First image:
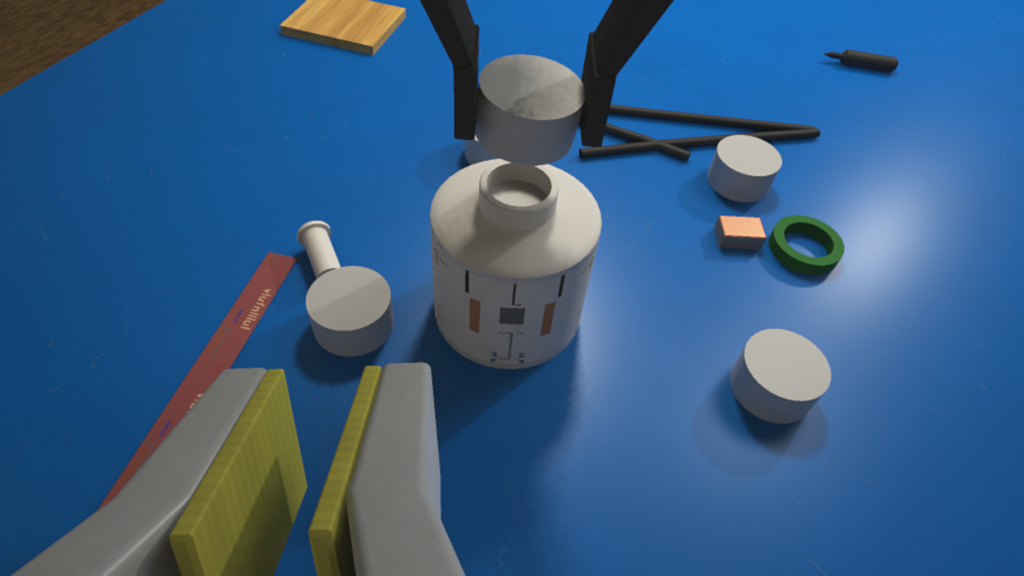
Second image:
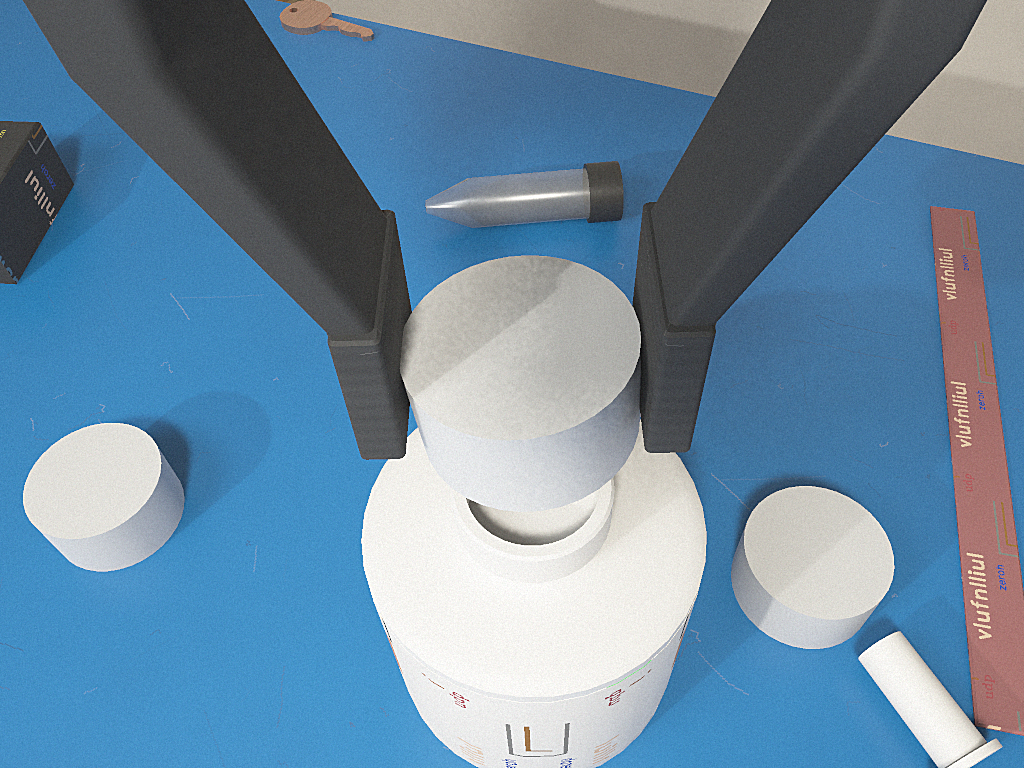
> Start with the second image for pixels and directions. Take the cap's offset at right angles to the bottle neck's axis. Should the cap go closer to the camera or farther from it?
Farther
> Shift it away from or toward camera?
Away
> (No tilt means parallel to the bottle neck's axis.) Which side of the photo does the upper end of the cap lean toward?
The left.
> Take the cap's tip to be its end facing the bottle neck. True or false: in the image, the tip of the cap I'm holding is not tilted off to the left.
True
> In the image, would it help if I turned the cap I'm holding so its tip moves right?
No
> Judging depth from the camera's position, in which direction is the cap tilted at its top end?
Away from the camera's position
